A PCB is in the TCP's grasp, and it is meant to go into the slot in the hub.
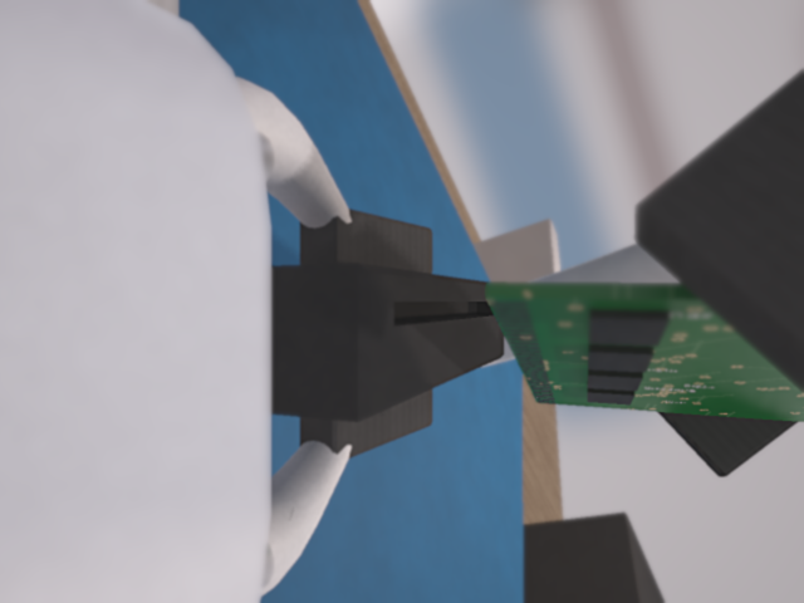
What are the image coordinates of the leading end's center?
(519, 363)

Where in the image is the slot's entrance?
(462, 310)

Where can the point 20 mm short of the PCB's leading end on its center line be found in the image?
(661, 370)

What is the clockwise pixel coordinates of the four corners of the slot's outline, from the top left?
(393, 301), (500, 301), (500, 315), (393, 326)

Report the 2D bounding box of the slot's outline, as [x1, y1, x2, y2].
[393, 301, 500, 326]

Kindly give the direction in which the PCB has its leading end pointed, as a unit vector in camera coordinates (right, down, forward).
[-0.95, -0.02, 0.31]

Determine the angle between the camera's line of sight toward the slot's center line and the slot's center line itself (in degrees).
74°

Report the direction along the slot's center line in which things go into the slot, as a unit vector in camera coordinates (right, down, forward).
[-0.93, 0.00, 0.37]

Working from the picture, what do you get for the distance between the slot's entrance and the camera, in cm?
10.9 cm

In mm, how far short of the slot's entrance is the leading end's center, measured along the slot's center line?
14 mm

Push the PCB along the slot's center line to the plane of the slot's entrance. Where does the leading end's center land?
(433, 360)

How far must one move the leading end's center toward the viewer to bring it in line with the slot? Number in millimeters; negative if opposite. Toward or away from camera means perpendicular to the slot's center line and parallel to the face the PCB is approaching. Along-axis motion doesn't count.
-17

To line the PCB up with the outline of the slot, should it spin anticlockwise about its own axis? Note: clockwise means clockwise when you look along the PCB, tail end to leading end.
yes

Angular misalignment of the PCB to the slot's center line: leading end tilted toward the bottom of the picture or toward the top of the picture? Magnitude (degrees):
up, 1°

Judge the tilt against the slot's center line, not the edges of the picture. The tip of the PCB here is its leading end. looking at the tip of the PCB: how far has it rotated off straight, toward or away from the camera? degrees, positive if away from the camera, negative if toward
-4°

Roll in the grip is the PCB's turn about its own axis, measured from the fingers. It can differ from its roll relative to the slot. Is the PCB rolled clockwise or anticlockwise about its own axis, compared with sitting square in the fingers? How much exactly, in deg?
clockwise, 1°
